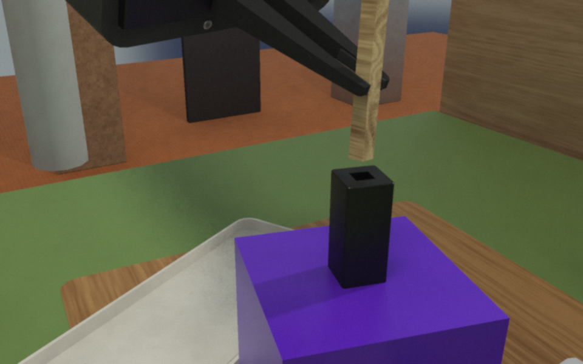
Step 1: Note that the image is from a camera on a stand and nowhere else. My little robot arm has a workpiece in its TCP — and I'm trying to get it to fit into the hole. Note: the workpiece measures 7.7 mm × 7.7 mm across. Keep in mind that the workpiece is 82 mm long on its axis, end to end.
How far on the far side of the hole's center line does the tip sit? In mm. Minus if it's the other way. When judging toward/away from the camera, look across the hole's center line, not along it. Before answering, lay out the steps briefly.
Tip at (360, 158), hole at (362, 175)
Gap along the axis ≈ 7.1 mm
Pushed straight in, it lands at (359, 173)
Its miss has a component of 2.6 px to the far side
Scale that way ≈ 0.87 px/mm
Offset = 2.6 / 0.87 = 3.0 mm
So: 3.0
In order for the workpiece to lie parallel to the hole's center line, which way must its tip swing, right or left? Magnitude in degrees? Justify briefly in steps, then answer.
Tip at (360, 158)
50 mm back along its center line: (371, 40)
If it were straight, that would be at (367, 41)
The difference has a component of 4.2 px right
At about 2.5 px/mm, that's 4.2 / 2.5 = 1.7 mm
Its upper end leans asin(1.7 / 50) = 2° that way, so its tip points left
So: 2° right
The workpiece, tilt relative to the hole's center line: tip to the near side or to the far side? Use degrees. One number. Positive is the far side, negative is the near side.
-4
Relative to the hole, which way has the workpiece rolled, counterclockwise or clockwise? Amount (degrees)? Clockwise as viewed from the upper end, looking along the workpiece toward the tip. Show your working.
Across its tip, its midline runs from (354, 155) to (367, 160)
Matched to the hole, that would run from (357, 155) to (364, 160)
So it's rolled about 28° counterclockwise
So: 28° counterclockwise
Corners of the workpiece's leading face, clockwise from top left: (348, 157), (359, 154), (373, 158), (361, 161)
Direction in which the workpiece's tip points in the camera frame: [-0.05, 0.94, 0.34]
